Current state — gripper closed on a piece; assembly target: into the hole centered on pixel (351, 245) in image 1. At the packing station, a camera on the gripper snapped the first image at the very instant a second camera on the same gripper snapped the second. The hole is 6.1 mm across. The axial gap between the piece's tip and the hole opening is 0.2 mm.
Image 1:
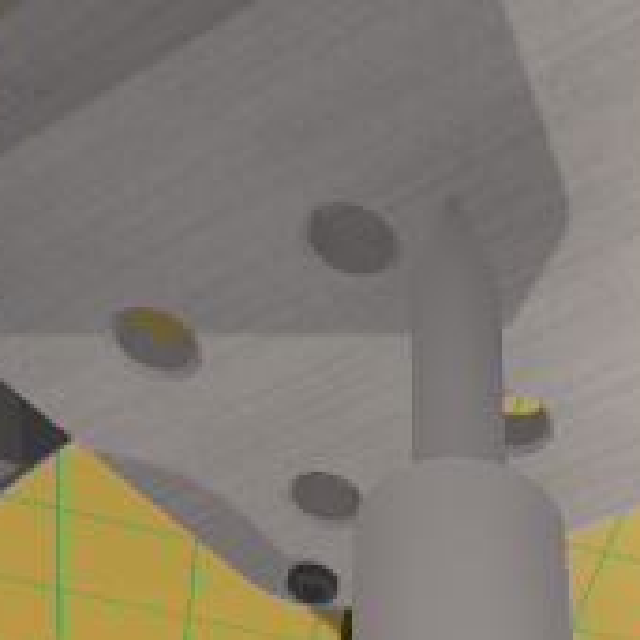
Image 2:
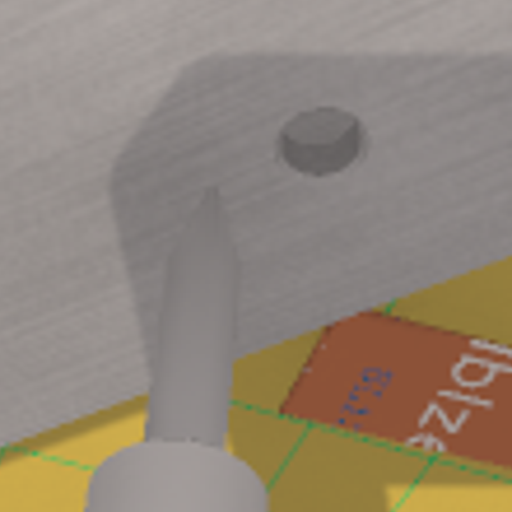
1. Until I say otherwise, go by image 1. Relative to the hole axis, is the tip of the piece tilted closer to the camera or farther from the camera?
farther

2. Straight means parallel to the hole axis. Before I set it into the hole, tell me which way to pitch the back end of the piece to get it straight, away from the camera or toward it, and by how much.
Away from the camera by 3.7°

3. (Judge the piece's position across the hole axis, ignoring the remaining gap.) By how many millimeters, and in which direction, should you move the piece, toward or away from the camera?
6.2 mm away from the camera

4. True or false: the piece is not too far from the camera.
True

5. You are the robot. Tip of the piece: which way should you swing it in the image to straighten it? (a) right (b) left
a

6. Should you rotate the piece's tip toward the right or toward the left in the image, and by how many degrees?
Toward the right, 5.5°
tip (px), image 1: (453, 200)
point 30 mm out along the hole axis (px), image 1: (292, 572)
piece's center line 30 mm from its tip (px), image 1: (460, 518)
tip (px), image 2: (213, 191)
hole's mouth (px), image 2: (321, 147)
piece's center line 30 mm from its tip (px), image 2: (179, 487)
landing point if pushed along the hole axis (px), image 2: (212, 189)
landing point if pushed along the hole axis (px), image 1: (453, 198)

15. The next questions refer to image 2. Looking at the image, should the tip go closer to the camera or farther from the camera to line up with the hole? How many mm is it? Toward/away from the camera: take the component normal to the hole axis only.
closer, 2.7 mm

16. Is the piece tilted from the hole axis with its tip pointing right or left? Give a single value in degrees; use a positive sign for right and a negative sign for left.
6.5

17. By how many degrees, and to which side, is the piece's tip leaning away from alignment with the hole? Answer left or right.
6.5 degrees, right
